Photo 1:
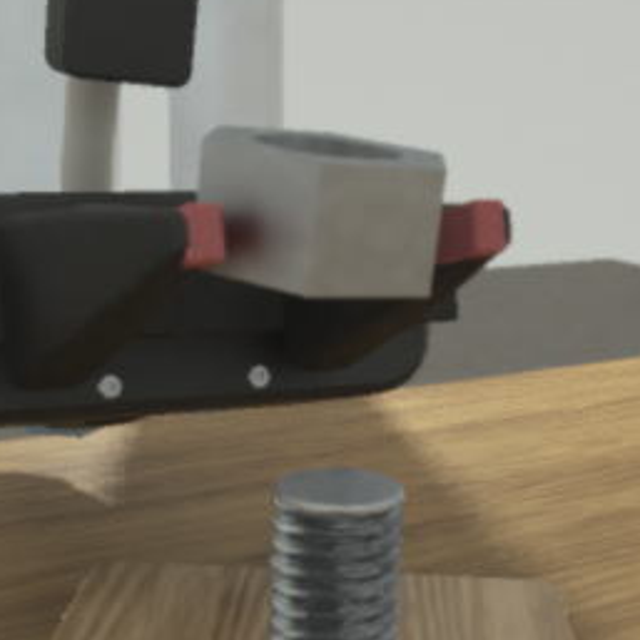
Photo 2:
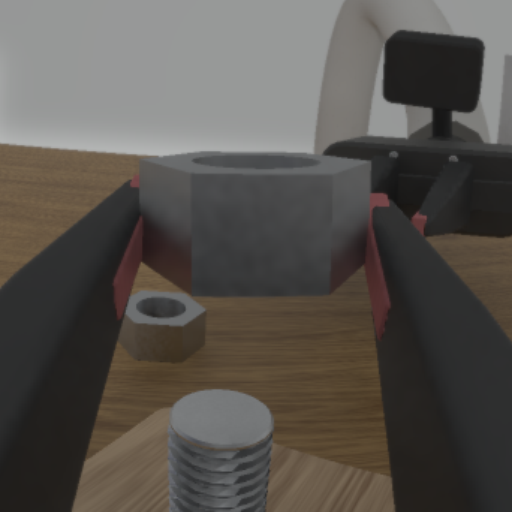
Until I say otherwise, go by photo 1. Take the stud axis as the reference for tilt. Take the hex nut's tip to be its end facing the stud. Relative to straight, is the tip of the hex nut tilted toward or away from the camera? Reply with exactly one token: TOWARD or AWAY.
AWAY
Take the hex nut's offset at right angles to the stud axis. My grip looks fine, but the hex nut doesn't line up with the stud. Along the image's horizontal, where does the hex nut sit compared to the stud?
To the left of it.
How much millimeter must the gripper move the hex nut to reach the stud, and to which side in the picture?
5.5 mm to the right
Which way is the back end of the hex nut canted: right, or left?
It's canted right.
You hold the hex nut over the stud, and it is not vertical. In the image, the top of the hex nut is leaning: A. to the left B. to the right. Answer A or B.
B
